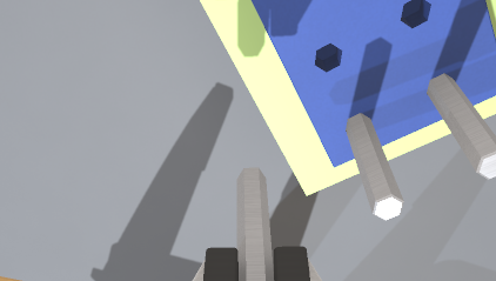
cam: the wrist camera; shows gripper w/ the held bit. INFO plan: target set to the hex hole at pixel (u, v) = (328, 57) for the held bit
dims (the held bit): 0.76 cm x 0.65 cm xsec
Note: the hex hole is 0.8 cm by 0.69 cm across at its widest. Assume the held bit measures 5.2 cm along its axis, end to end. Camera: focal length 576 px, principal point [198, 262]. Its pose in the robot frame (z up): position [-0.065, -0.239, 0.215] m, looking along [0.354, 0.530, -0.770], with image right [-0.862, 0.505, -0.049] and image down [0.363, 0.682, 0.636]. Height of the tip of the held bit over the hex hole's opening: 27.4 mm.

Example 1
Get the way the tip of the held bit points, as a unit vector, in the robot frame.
[0.00, 0.00, -1.00]

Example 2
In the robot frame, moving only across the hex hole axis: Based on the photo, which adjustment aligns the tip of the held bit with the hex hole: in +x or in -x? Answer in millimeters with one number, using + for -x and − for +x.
28.3

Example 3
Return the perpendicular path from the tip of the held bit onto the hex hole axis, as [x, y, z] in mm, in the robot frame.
[-28.3, -8.5, 0.0]

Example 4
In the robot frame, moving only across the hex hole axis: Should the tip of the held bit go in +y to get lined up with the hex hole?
No

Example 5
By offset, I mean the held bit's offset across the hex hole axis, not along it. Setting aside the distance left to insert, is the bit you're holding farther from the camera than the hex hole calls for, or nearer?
Farther

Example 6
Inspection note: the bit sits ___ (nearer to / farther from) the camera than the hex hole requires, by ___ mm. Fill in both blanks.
Farther from, 15.9 mm
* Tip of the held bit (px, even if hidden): [251, 177]
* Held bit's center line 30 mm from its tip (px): [254, 249]
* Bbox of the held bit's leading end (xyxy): [239, 168, 263, 187]
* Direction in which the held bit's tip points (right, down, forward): [0.05, -0.63, 0.77]
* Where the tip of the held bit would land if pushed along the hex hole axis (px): [249, 129]
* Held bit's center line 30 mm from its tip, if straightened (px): [254, 249]
